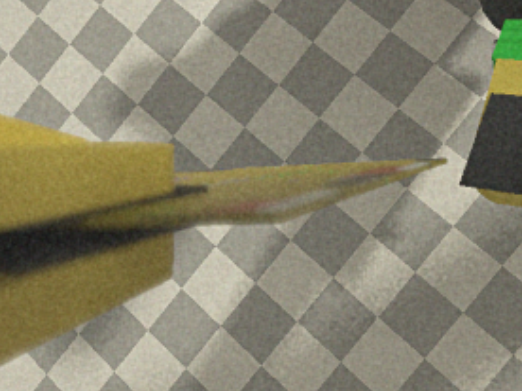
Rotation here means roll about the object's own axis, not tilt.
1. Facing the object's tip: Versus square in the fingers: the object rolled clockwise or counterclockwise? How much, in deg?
4.0 degrees clockwise
